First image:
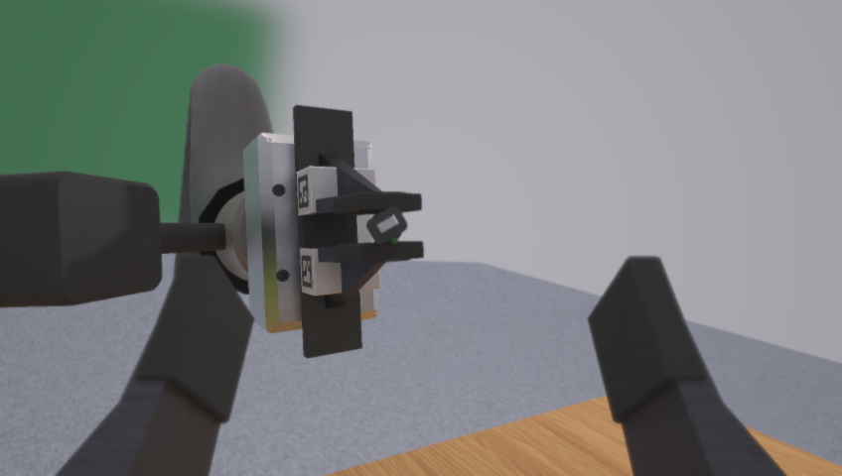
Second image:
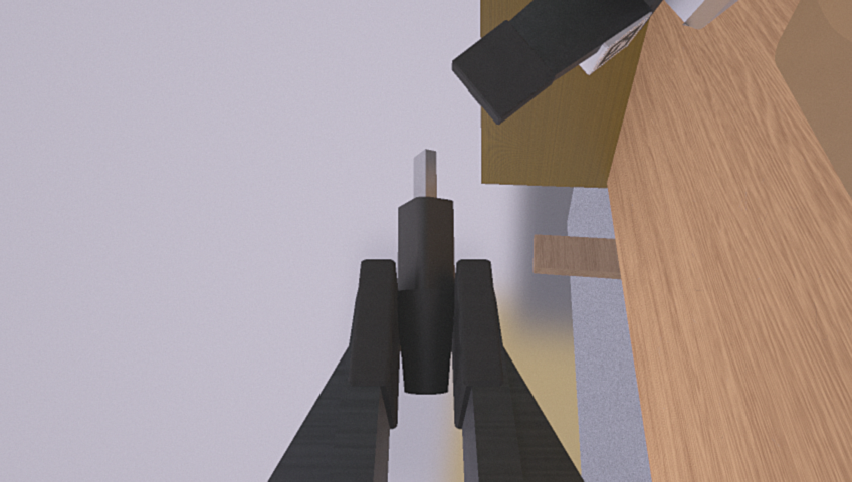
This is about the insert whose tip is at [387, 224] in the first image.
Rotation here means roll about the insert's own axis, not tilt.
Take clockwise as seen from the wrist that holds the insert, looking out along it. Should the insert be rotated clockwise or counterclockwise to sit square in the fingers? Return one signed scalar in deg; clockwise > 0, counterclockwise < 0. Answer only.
-28
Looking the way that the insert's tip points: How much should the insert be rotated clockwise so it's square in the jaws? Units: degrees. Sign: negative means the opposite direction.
-28
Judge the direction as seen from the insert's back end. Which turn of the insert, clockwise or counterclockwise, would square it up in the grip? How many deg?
counterclockwise, 28°
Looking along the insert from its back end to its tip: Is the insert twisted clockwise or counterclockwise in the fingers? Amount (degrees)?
clockwise, 28°
